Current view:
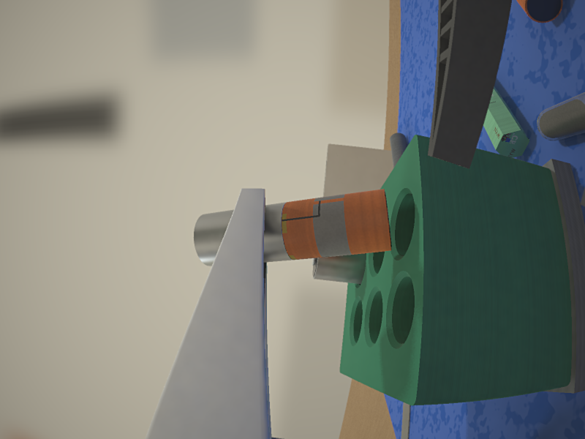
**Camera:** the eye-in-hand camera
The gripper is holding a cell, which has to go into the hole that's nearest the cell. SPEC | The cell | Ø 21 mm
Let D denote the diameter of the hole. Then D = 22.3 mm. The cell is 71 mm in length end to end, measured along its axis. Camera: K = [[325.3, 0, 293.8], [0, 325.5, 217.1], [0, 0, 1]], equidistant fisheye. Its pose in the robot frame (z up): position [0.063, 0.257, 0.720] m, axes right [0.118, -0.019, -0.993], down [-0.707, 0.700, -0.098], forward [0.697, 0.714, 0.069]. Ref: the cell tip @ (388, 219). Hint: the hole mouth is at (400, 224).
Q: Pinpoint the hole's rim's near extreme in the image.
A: (412, 225)

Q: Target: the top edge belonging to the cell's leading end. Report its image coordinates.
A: (385, 188)

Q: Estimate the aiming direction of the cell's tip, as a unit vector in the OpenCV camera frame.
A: [0.95, -0.12, -0.28]

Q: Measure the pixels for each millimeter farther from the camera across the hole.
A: 0.9

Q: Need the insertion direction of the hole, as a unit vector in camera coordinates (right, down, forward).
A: [0.99, 0.13, 0.01]

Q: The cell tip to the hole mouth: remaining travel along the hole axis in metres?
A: 0.0056 m

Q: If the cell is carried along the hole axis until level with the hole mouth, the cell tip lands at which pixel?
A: (404, 221)

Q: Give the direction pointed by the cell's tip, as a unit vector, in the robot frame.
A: [0.00, -0.30, -0.95]

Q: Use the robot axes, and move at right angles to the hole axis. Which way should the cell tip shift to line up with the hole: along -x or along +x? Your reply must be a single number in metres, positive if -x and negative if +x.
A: -0.0014

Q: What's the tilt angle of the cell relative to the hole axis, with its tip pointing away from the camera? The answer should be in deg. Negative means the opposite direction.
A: -17

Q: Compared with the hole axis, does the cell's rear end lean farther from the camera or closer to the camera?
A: farther

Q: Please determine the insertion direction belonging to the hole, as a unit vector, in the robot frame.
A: [0.03, 0.08, -1.00]

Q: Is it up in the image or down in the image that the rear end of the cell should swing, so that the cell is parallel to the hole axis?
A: up

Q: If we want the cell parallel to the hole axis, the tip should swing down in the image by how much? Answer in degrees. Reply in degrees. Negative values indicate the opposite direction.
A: 14
